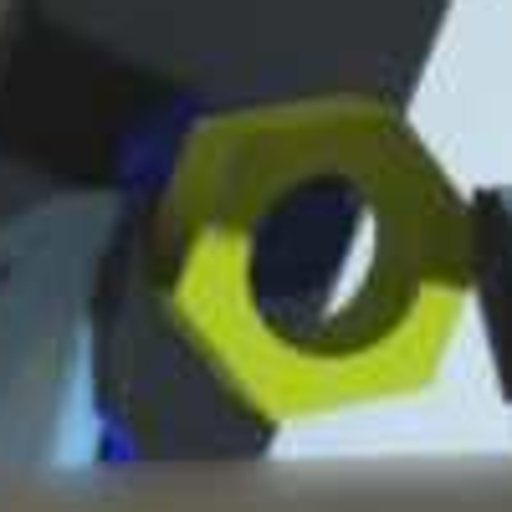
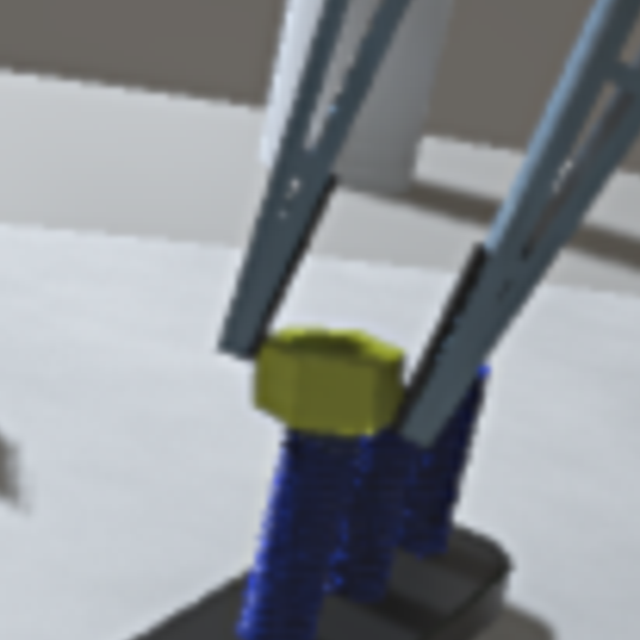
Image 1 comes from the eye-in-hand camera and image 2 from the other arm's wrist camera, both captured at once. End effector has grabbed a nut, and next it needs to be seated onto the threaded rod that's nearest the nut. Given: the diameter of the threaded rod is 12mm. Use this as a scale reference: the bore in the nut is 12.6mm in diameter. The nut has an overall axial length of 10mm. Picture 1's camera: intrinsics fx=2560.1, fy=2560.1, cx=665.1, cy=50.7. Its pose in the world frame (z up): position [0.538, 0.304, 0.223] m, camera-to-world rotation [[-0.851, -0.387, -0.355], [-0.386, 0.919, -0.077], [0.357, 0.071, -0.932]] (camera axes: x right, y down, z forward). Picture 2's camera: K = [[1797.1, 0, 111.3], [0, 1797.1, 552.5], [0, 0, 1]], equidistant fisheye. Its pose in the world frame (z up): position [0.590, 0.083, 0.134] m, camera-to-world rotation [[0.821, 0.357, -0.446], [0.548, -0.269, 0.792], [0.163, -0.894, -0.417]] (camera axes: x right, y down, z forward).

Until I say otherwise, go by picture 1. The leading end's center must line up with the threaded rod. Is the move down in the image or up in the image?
up
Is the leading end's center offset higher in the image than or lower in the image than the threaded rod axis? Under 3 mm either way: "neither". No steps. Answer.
neither
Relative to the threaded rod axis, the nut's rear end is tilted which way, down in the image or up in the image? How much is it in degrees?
down, 1.3 degrees
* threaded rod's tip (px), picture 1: [277, 223]
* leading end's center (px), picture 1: [288, 241]
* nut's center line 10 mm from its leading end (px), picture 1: [336, 264]
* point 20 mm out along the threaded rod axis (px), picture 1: [345, 266]
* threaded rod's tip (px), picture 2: [323, 430]
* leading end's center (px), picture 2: [325, 412]
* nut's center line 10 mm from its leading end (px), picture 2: [332, 346]
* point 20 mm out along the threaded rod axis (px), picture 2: [351, 301]
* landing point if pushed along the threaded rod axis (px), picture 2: [321, 427]
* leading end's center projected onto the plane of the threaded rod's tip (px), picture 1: [281, 236]
